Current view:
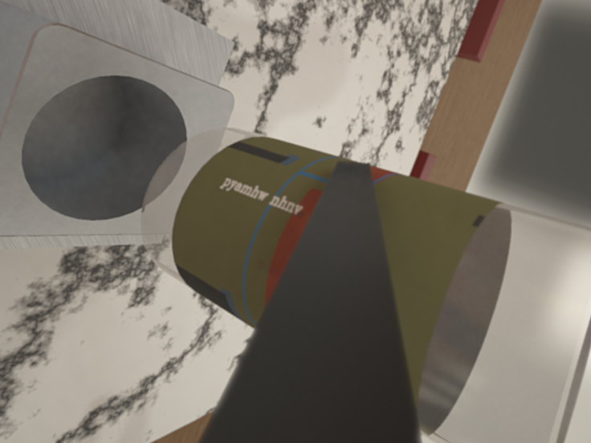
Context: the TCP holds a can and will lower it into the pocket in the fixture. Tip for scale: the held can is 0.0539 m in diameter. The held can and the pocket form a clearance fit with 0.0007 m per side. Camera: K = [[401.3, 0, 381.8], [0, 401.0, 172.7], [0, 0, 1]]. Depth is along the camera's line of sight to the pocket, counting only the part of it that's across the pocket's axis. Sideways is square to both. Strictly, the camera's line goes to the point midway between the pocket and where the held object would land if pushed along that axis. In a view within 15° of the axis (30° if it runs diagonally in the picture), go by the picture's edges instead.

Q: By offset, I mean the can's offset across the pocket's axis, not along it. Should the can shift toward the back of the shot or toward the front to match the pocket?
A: Toward the front

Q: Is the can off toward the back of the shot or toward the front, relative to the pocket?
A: Toward the back

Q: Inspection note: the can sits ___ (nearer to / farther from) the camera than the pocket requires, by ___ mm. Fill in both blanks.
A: Farther from, 12.4 mm

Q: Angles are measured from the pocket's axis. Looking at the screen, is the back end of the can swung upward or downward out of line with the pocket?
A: upward

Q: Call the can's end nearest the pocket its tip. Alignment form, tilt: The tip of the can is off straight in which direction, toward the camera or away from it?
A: The tip is off straight by 5.1° away from the camera.
